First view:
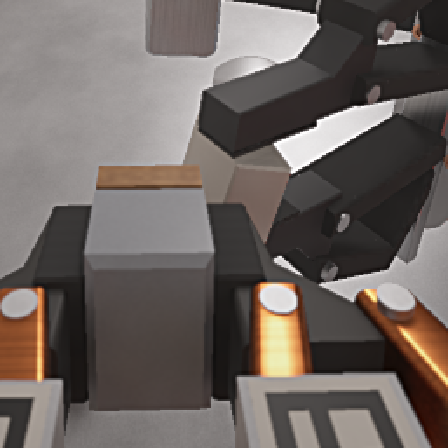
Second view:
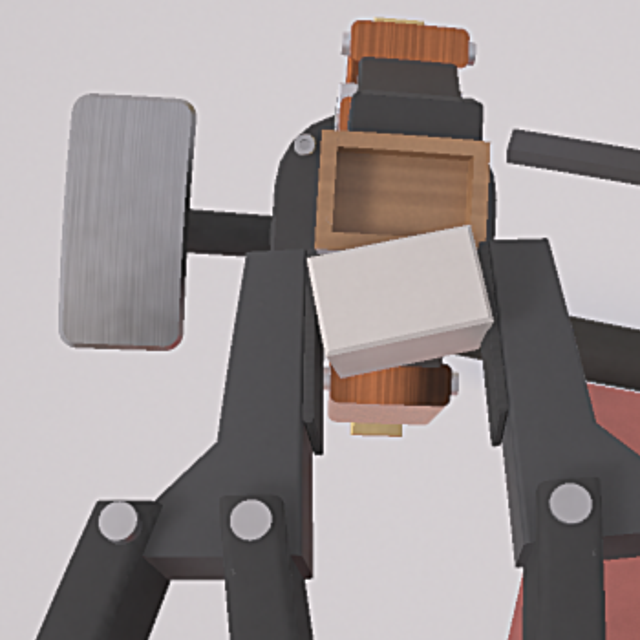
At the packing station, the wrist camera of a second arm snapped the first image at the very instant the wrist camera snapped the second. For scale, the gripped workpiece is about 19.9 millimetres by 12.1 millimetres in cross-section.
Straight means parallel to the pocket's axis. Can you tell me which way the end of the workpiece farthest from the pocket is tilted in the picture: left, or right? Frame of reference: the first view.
Left

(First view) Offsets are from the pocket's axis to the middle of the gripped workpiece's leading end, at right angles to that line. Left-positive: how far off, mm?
-19.0 mm

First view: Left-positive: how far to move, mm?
19.0 mm

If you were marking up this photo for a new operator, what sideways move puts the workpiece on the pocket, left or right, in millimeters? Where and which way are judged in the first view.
Left, 19.0 mm

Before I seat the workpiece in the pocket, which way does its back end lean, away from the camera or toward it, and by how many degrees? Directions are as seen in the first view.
Toward the camera, by 9 degrees.

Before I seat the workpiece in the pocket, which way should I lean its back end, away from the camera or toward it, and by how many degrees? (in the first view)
Away from the camera, by 9 degrees.

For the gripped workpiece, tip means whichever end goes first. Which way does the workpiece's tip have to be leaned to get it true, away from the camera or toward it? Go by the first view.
Toward

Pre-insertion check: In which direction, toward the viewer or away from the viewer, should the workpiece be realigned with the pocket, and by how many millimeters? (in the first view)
Toward the viewer, 3.0 mm

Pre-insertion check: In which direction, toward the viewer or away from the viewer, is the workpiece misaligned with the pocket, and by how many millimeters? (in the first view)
Away from the viewer, 3.0 mm

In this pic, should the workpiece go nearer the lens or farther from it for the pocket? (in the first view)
Nearer
